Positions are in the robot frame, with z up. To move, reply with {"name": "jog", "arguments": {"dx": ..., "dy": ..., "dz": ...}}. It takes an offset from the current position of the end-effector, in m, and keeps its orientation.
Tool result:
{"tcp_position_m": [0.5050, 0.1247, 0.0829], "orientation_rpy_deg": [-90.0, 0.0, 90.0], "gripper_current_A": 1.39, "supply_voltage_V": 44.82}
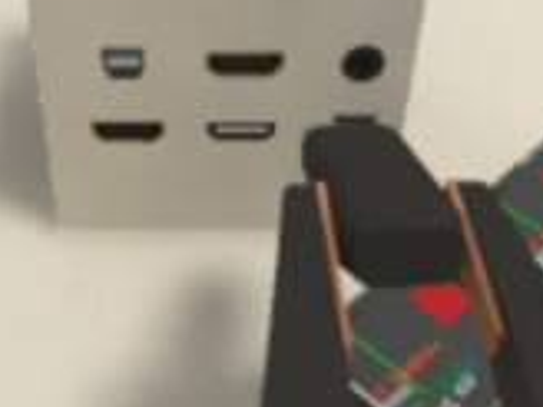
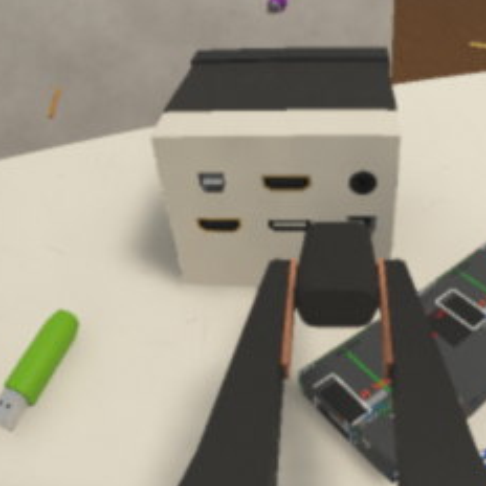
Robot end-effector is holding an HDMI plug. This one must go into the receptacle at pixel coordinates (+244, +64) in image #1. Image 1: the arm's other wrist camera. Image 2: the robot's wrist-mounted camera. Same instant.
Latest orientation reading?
[-90.0, 0.0, 90.0]
